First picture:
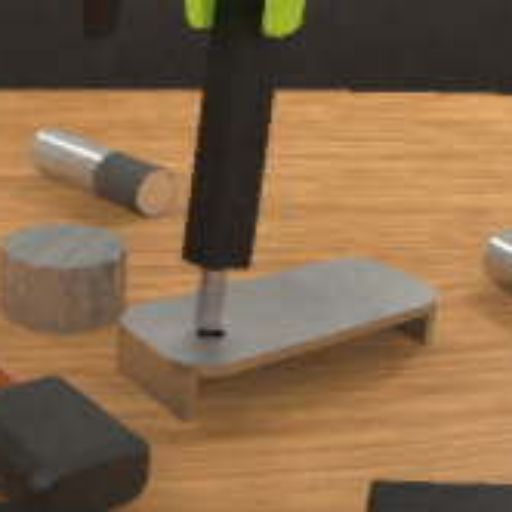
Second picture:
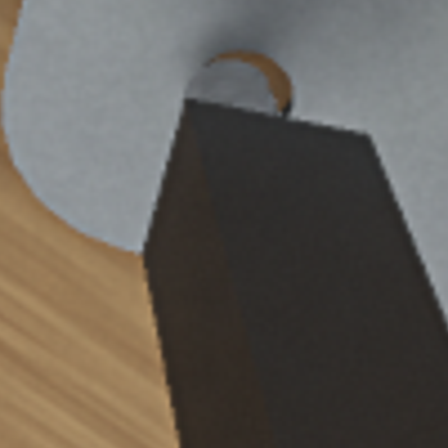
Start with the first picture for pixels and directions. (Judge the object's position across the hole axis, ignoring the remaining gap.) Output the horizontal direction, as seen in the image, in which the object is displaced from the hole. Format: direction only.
left

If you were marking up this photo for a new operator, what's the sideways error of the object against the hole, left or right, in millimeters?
Left, 1 mm

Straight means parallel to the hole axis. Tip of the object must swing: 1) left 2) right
2

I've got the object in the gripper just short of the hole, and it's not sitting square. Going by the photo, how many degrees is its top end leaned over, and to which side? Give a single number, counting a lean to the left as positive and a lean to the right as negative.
-4°

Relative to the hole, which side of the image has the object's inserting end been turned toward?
Left

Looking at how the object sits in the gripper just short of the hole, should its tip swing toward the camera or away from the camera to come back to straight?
Its tip should swing 11° away from the camera.

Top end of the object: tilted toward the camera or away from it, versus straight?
Away
